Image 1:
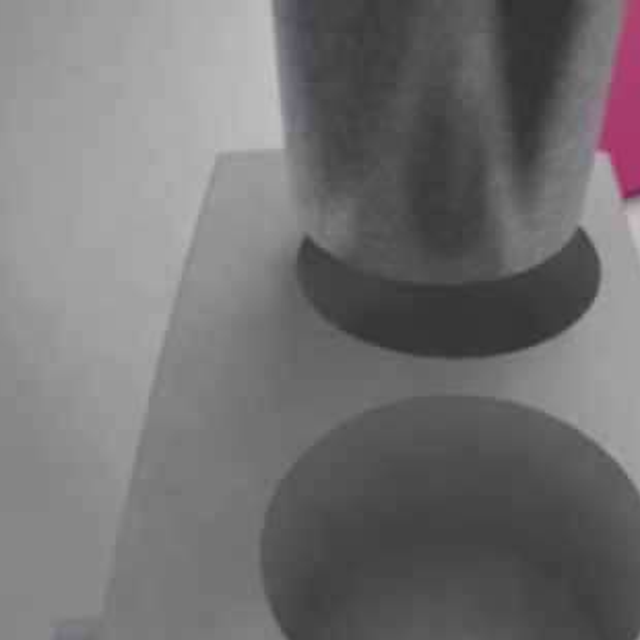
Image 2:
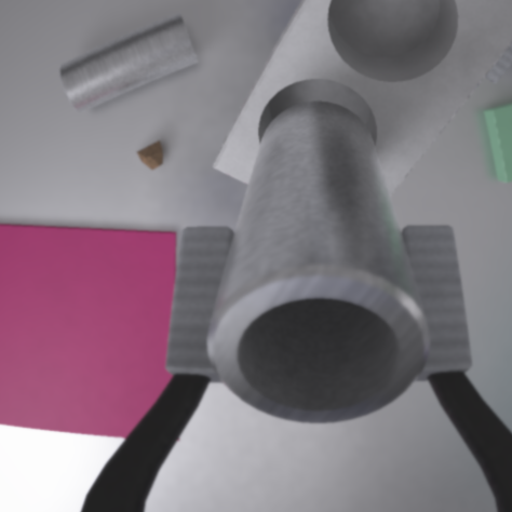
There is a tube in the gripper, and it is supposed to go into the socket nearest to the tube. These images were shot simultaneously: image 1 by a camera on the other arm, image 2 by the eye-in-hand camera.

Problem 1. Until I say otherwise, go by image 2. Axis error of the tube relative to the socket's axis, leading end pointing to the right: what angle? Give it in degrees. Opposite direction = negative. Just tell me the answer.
-2
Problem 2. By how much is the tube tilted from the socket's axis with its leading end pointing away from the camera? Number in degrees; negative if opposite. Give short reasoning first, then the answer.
If it were straight, the tube would be seen about 28° from end-on
It's seen about 22° from end-on
Its tail end leans 28 - 22 = 6° nearer to the camera, so its leading end points further from the camera
Answer: 6
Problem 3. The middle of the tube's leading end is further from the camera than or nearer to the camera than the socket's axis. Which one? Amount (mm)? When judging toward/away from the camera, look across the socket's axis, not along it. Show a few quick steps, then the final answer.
Image 2: leading end at [317, 156], socket at [317, 134]
Image 1: leading end at [437, 182], socket at [449, 255]
Let g be the gap along the axis, d the offset away from image 2's camera, and s the offset to the right in image 2
s ≈ 0.3 mm
In image 2 it looks 5.1 mm out along the axis: 0.43 g + 0.9 d = 5.1
In image 1 it looks 6.9 mm out along the axis: 0.8 g + 0.53 d - 0.3 s = 6.9
Solving: g = 7.3 mm, d = 2.2 mm
Answer: 2.2 mm further
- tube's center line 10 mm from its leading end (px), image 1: [442, 94]
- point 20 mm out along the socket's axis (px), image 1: [455, 70]
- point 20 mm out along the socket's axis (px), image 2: [314, 175]
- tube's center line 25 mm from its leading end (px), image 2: [317, 206]
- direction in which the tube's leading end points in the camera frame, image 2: [-0.02, -0.53, 0.85]
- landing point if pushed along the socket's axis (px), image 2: [318, 142]
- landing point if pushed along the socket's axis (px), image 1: [435, 245]
